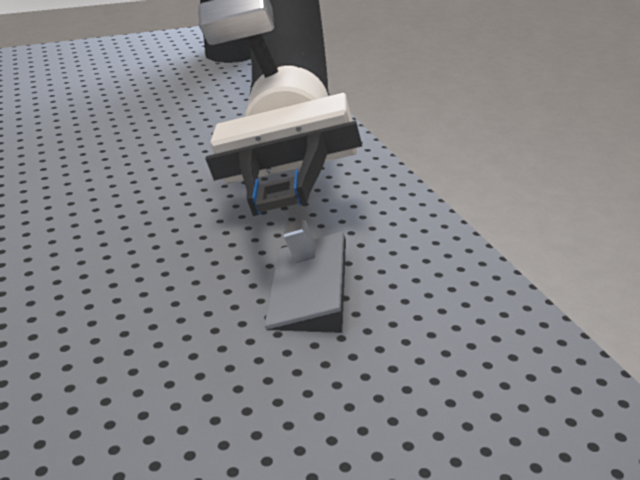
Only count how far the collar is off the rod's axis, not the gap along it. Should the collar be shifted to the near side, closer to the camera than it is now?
No
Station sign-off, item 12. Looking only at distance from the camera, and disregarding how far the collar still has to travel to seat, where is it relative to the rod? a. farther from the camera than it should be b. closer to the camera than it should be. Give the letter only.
b
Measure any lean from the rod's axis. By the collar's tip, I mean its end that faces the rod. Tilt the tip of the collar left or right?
Right
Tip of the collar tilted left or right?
Left
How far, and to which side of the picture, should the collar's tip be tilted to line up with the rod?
5.2° to the right
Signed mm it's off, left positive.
1.2 mm
